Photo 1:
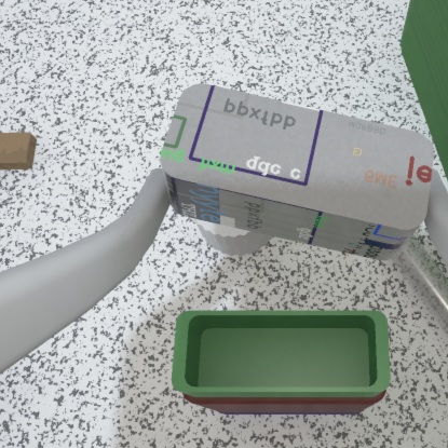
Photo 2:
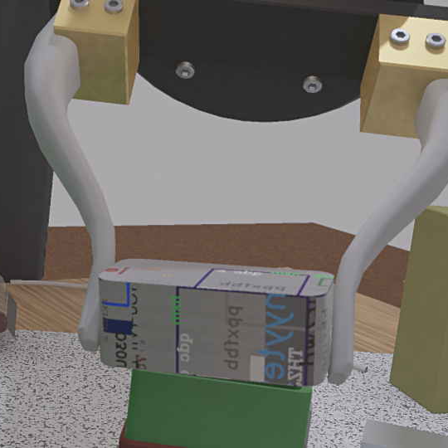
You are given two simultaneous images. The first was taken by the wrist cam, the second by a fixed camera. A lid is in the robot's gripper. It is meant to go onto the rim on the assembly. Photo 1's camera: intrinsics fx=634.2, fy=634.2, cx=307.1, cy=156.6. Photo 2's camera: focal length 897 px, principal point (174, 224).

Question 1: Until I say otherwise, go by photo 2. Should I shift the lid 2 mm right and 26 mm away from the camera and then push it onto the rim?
No. Tilt the lid's upper end 6° right, pivoting on its lower end. Turn it 11° counterclockwise, as seen from its upper end. Then make that move, and push it straight on.
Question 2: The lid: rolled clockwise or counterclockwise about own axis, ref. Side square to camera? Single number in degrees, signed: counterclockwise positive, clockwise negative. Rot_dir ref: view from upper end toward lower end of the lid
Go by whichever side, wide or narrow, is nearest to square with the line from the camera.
-14
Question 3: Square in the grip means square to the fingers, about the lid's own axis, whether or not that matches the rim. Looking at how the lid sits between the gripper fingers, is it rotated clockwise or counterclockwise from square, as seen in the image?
Clockwise
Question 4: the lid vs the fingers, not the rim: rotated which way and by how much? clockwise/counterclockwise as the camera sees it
clockwise, 11°
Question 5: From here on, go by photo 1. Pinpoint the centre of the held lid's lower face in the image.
(291, 194)
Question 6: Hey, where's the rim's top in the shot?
(281, 350)
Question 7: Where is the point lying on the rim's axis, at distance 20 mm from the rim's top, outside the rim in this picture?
(276, 333)
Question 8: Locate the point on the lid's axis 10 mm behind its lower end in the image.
(296, 171)
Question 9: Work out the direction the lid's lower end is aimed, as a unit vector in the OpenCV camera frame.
[-0.11, 0.43, 0.89]
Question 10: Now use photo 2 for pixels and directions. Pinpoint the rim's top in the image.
(222, 370)
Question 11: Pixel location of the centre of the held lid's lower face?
(215, 360)
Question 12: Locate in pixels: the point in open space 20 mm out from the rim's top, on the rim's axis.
(233, 282)
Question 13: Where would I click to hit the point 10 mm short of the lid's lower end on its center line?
(215, 310)
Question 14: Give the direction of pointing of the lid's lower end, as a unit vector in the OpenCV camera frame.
[0.00, 0.98, 0.20]
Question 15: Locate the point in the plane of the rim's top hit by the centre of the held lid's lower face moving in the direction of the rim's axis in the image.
(208, 413)
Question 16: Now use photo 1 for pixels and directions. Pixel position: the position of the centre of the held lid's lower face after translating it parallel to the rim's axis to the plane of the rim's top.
(292, 213)
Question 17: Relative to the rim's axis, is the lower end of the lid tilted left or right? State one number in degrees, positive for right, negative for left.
-6
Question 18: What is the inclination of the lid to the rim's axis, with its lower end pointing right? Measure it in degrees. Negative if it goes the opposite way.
-6
